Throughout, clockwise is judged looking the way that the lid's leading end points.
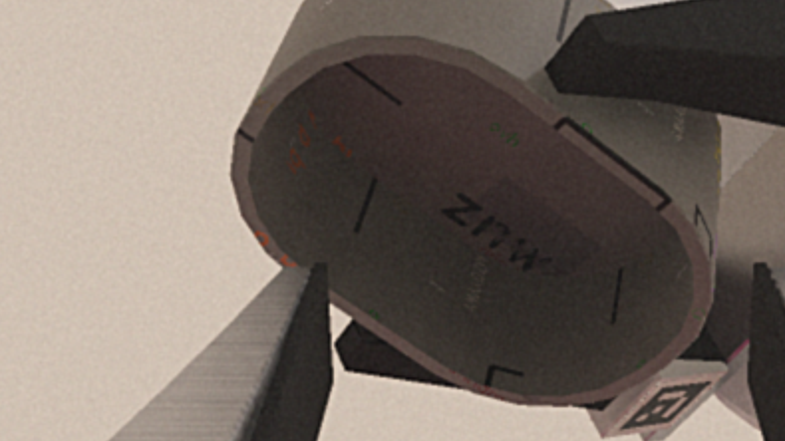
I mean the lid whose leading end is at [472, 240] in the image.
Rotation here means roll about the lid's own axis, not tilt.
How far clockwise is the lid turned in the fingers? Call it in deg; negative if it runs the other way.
-8
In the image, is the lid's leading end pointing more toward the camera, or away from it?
Toward
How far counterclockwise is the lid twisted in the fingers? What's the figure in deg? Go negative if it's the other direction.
8
